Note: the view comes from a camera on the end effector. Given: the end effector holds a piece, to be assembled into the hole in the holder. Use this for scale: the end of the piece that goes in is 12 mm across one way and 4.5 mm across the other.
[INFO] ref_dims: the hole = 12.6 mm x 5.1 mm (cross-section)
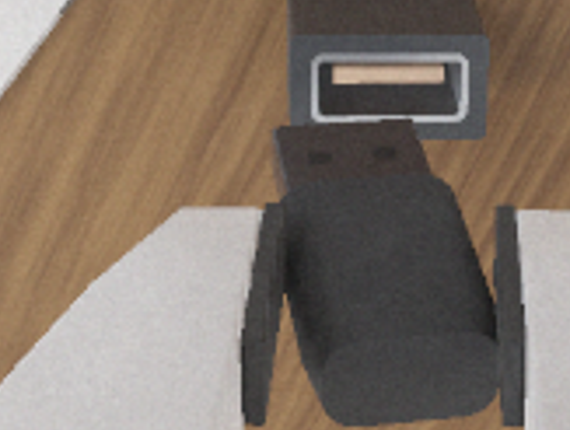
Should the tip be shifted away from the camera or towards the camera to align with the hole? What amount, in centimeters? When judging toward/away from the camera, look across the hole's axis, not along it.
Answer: towards, 0.09 cm
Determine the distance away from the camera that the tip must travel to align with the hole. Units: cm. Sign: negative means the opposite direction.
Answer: -0.09
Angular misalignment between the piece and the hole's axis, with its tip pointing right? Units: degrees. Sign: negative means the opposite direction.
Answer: -4
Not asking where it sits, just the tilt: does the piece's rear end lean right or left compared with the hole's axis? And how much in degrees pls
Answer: right, 4°
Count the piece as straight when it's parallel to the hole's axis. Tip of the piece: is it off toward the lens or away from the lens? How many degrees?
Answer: Toward the lens, 10°
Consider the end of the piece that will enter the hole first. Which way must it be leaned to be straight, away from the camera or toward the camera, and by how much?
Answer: Away from the camera, 10°
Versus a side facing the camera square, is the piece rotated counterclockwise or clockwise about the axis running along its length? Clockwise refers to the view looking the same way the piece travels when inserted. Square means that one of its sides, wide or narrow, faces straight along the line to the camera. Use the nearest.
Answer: clockwise
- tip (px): [342, 144]
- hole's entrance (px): [389, 88]
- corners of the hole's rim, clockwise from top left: [317, 61], [461, 60], [460, 115], [317, 116]
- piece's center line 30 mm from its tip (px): [403, 351]
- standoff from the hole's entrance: 0.91 cm
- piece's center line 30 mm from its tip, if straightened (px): [362, 297]
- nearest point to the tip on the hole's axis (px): [396, 125]
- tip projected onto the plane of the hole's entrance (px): [337, 106]
